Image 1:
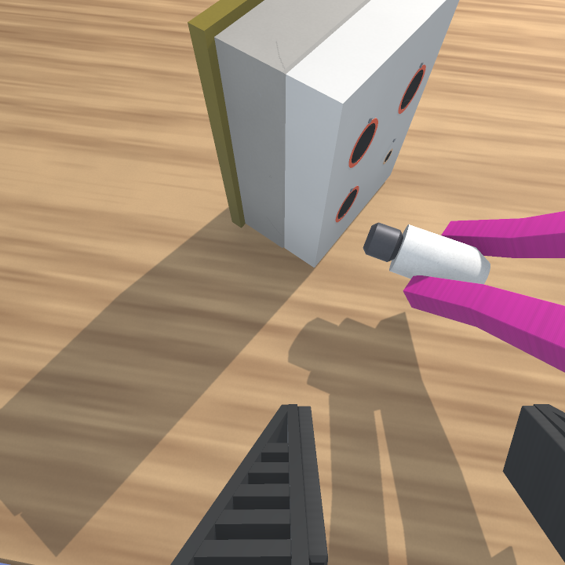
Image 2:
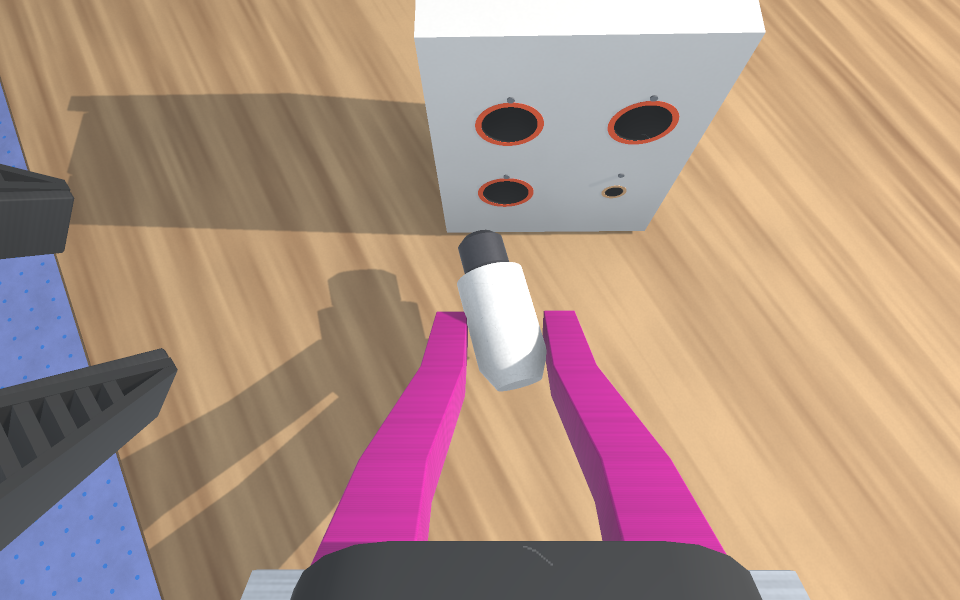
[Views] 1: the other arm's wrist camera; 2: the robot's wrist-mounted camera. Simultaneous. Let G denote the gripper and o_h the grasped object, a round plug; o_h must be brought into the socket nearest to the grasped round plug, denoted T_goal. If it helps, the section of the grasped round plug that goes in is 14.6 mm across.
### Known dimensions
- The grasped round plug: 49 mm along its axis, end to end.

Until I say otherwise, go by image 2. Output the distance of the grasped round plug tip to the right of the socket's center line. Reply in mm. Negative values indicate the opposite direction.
-9.0
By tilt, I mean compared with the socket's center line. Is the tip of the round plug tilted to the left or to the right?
The tip is tilted to the left.
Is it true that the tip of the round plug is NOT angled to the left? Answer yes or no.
no
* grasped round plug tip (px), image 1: [367, 236]
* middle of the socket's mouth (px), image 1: [347, 204]
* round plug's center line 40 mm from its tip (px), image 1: [459, 269]
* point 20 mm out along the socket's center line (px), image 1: [385, 227]
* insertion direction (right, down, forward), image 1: [-0.79, -0.55, 0.25]
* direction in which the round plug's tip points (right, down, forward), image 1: [-0.92, -0.36, 0.16]
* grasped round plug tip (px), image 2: [478, 237]
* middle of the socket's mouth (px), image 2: [505, 193]
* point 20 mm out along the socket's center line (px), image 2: [506, 248]
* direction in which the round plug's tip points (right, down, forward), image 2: [-0.25, -0.92, 0.32]
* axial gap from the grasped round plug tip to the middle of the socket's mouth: 16.1 mm
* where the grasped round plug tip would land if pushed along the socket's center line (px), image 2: [478, 193]
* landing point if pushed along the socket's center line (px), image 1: [336, 217]
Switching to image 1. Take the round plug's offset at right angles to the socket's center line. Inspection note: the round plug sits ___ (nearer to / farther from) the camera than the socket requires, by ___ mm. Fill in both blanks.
Nearer to, 5.2 mm
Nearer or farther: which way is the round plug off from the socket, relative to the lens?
Nearer
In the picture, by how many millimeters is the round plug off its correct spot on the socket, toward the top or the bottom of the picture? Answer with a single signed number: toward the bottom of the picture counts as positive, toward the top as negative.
+7.4 mm
